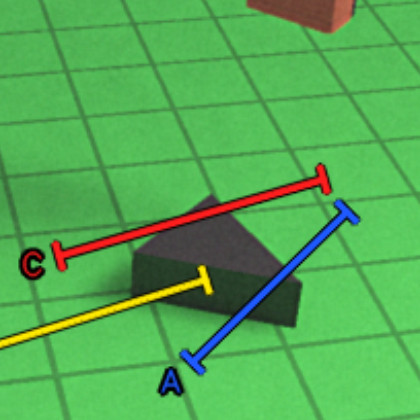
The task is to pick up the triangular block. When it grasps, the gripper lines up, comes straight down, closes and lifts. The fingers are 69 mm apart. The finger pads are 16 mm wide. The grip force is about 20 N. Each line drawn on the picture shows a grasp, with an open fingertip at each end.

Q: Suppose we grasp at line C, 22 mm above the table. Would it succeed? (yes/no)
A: no
